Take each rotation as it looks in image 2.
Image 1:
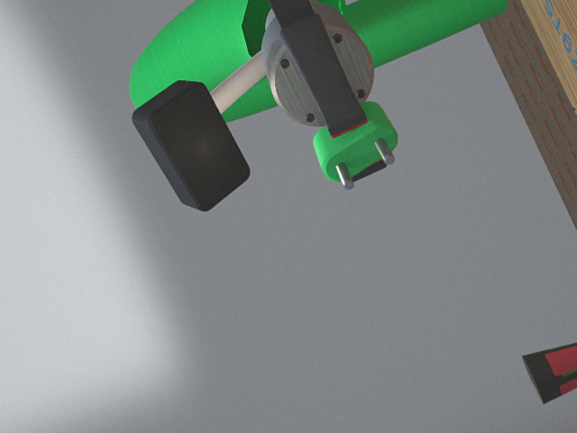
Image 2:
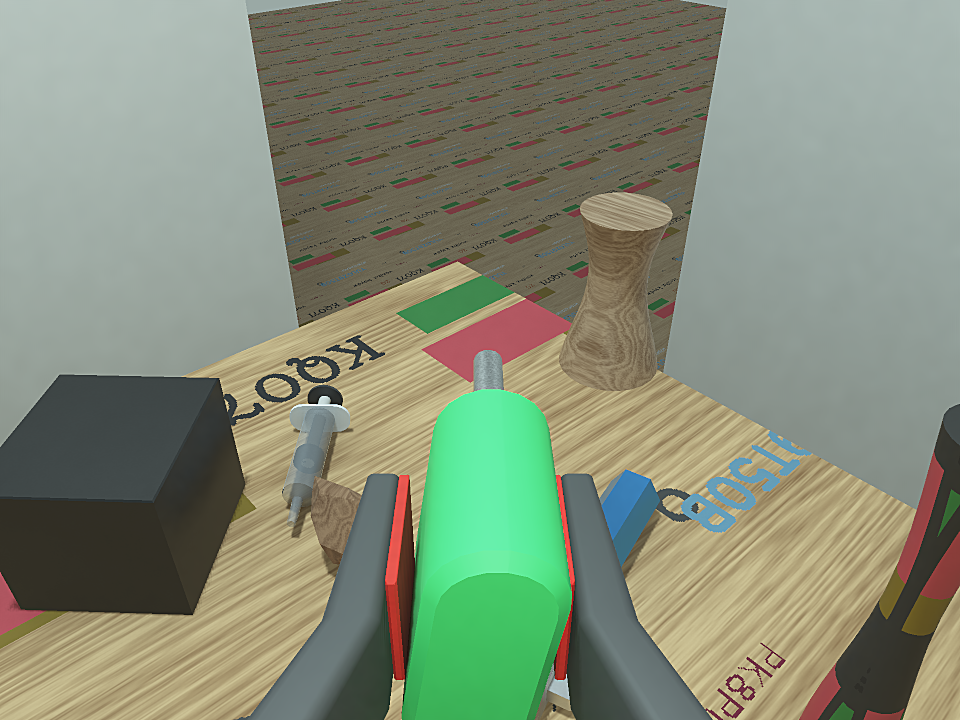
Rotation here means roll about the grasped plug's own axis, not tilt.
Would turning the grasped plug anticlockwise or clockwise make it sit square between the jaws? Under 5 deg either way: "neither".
anticlockwise
